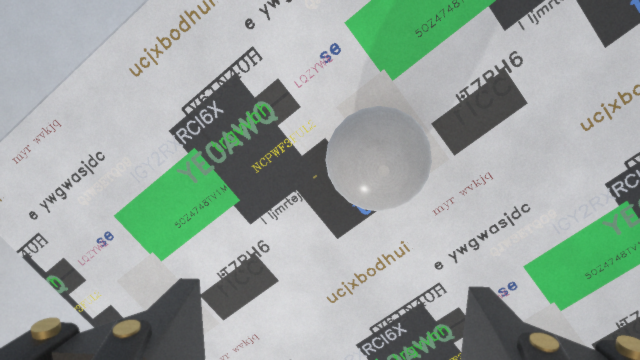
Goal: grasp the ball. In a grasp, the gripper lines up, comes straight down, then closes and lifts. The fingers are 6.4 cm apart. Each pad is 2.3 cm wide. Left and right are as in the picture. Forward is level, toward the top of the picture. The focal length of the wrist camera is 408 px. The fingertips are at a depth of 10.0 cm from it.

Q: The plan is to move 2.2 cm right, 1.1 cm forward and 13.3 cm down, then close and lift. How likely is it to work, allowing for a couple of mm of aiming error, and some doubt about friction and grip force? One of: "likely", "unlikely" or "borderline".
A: borderline

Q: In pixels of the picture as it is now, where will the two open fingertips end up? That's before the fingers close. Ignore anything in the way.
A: (316, 162) and (432, 164)

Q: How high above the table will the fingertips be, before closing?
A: 4.2 cm

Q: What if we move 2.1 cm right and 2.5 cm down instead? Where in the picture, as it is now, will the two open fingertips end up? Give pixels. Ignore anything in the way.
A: (295, 274) and (508, 279)

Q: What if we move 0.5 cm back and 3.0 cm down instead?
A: (233, 278) and (434, 284)

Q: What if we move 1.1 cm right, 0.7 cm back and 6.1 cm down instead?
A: (279, 247) and (443, 251)

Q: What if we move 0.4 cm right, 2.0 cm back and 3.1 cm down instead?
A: (249, 318) and (443, 324)

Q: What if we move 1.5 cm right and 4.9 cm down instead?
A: (285, 241) and (464, 246)
